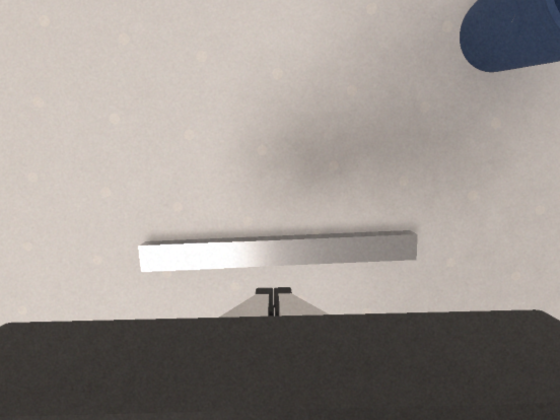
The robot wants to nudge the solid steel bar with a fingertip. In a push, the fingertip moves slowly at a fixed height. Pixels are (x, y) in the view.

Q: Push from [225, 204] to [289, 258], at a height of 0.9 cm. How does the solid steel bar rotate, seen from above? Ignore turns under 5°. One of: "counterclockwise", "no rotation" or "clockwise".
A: no rotation
